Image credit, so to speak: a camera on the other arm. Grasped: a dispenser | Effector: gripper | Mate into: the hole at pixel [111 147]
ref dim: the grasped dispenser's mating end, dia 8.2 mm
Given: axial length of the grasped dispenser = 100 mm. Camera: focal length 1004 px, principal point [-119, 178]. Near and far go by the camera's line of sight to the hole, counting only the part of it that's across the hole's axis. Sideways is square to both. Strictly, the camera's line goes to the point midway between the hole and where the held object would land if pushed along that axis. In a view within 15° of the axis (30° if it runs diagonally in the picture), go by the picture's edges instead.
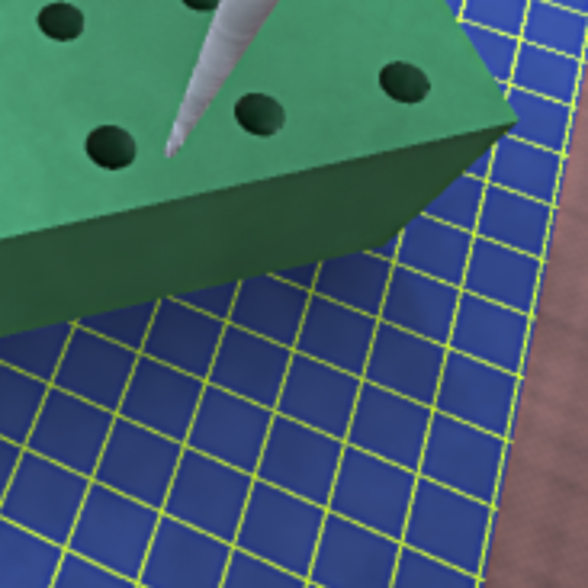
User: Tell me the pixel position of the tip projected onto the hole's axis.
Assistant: [137, 77]

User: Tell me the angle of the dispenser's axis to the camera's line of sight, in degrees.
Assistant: 36.4°

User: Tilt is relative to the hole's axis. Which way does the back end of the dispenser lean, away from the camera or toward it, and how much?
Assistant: Away from the camera, 4.2 degrees.

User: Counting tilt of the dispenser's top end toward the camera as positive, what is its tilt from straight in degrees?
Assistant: -4.2°

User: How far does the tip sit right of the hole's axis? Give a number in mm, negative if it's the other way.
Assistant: 8.6

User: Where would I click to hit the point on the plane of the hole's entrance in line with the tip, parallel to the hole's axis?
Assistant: [138, 215]

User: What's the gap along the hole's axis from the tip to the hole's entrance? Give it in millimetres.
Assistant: 21.7 mm

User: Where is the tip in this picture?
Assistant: [169, 152]

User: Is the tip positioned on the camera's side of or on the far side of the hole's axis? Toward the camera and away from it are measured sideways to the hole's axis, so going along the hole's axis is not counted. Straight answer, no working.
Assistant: Camera's side

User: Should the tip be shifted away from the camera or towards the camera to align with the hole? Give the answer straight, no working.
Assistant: Away

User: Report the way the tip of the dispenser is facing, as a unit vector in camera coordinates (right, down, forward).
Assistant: [-0.03, 0.51, 0.86]

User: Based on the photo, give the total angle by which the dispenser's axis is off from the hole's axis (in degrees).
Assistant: 4.2°
